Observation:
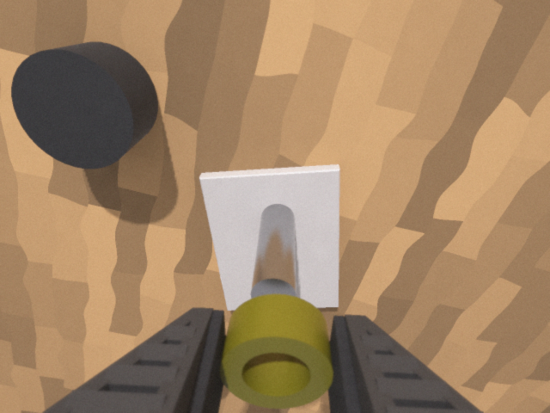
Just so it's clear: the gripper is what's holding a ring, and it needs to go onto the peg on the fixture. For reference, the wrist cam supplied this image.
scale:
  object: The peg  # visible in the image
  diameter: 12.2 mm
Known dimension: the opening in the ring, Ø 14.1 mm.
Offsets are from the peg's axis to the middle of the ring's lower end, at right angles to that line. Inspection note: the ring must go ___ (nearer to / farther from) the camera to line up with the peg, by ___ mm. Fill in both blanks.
Farther from, 2 mm

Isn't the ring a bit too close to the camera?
Yes

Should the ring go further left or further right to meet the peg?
left

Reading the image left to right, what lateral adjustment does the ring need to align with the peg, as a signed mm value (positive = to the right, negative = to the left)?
-2 mm
